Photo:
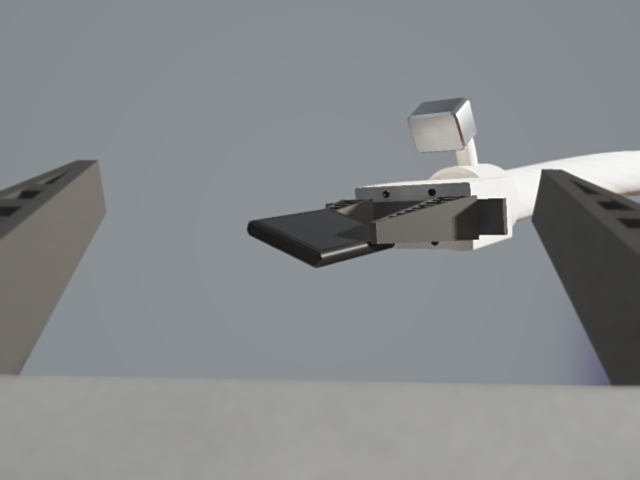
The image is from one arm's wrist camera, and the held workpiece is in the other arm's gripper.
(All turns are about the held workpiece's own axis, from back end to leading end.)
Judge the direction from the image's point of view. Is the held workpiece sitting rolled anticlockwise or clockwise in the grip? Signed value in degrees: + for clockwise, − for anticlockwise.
19.5
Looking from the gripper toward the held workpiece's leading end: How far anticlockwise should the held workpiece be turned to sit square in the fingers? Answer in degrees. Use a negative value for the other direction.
-19.5
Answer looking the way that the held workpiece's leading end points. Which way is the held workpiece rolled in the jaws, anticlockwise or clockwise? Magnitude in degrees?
anticlockwise, 19.5°
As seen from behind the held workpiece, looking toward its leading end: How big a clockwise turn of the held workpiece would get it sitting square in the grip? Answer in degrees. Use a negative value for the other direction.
19.5
